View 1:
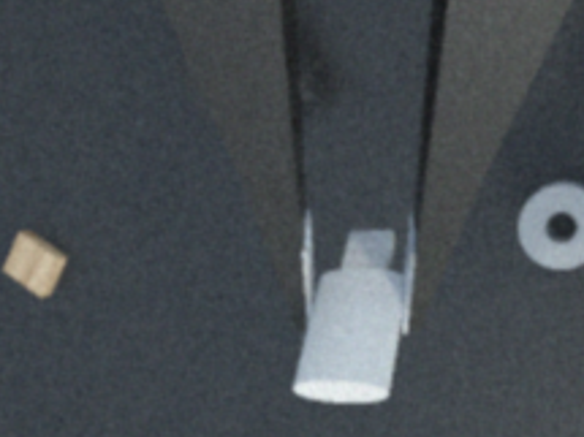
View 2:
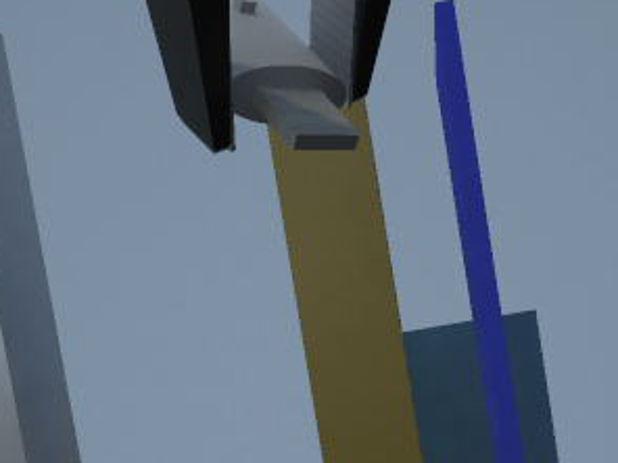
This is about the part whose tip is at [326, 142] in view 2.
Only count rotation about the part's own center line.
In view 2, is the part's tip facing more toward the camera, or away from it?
Toward
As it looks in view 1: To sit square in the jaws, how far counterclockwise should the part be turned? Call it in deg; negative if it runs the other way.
-16
